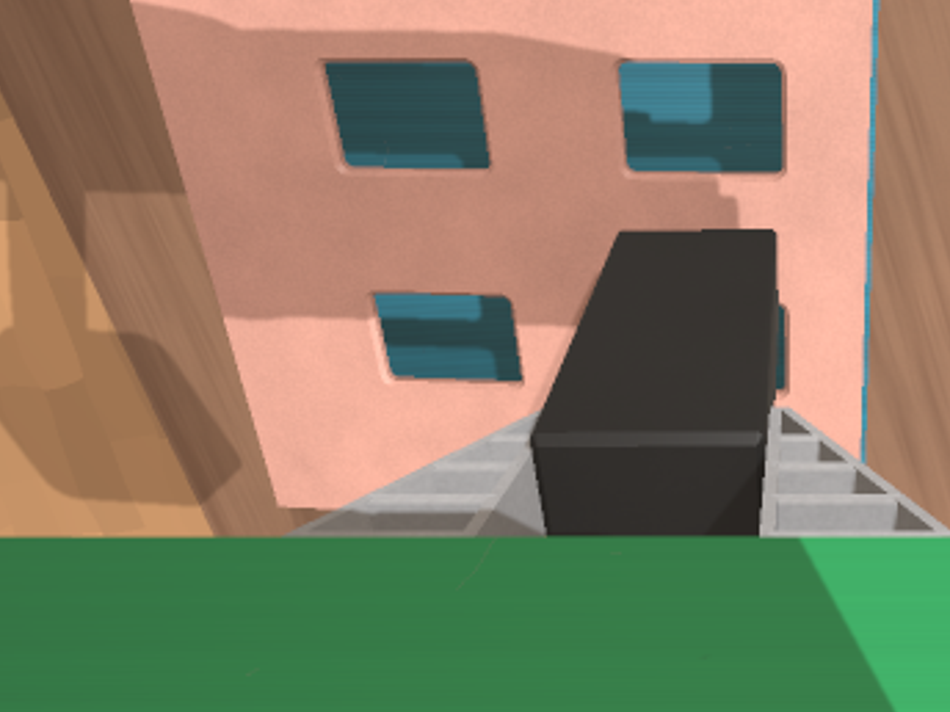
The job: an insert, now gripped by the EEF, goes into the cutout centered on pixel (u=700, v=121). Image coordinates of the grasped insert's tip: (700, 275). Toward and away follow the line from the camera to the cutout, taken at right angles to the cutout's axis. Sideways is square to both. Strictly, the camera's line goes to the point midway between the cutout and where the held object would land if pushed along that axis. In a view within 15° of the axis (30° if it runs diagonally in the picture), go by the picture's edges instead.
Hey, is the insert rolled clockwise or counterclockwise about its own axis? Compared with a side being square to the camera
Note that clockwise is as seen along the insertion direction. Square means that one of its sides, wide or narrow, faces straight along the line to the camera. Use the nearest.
counterclockwise
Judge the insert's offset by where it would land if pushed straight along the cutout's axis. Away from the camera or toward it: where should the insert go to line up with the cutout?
Toward it
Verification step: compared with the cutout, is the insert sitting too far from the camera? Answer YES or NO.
YES
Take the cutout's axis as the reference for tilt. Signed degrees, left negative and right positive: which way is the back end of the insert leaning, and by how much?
+5.1°
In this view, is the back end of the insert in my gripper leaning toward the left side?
No
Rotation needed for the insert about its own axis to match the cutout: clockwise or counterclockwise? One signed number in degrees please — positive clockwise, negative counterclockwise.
0.0
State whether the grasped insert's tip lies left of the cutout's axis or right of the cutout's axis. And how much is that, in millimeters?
13.4 mm right
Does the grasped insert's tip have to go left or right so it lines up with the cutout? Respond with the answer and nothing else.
left
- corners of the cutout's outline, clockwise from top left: (614, 63), (780, 64), (782, 176), (624, 174)
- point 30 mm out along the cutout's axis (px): (667, 167)
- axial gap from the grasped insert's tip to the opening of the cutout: 12.1 mm
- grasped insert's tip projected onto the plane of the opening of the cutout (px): (710, 251)
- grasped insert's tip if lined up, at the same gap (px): (688, 137)
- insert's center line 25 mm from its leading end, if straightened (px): (673, 335)
